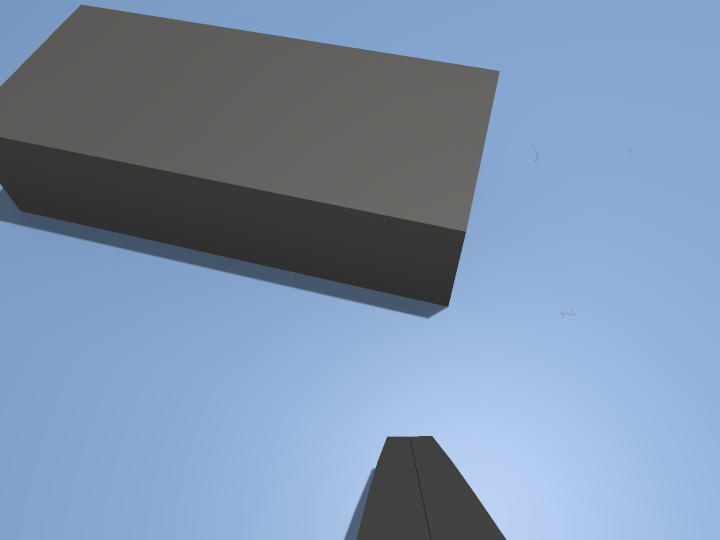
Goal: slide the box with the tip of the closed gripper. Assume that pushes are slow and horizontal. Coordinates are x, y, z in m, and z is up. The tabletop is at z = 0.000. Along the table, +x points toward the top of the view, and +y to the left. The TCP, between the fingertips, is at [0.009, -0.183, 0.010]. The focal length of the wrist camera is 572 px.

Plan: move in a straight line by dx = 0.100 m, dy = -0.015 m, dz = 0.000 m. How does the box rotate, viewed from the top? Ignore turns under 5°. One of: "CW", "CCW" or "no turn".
CCW

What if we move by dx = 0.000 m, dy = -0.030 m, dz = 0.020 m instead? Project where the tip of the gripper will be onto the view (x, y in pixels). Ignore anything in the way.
[587, 417]

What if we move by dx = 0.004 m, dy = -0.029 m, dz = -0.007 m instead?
[539, 444]
